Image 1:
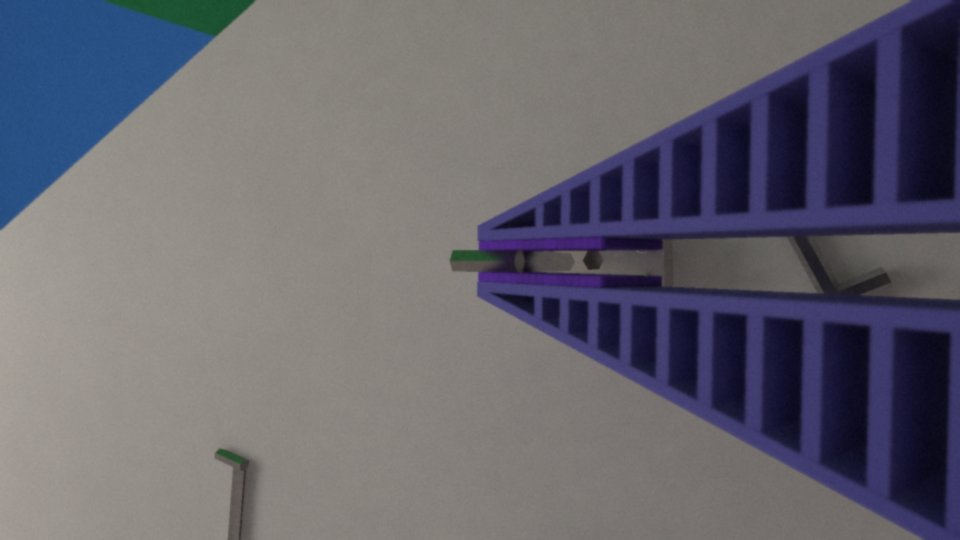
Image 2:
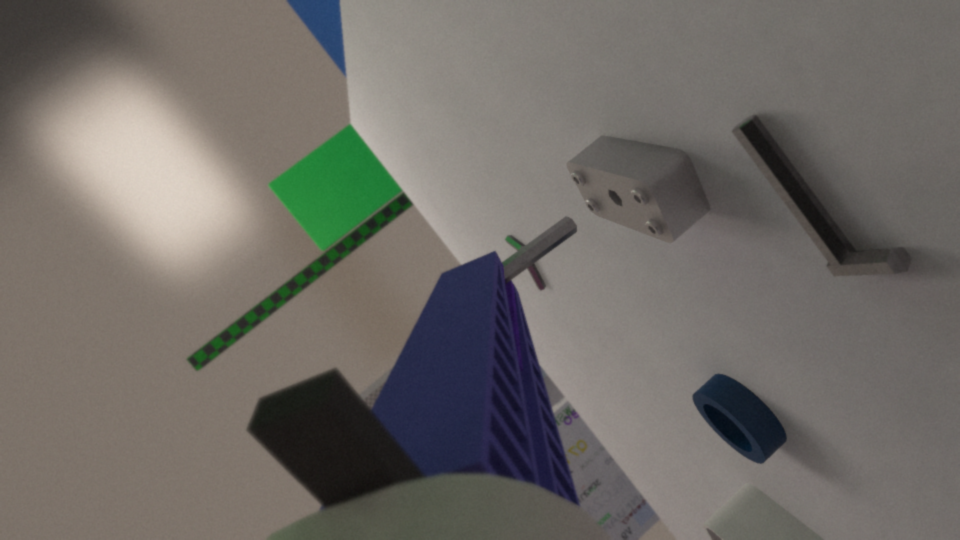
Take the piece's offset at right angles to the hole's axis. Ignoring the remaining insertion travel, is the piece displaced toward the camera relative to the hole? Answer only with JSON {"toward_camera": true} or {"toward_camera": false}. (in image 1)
{"toward_camera": false}
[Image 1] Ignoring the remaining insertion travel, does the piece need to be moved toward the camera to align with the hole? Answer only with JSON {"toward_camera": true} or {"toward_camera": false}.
{"toward_camera": true}
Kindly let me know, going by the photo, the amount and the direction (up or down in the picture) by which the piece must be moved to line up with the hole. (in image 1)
Down, 0.9 mm
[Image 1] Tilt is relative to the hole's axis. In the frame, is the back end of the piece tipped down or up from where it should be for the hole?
up
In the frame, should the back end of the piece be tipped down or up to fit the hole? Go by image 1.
down
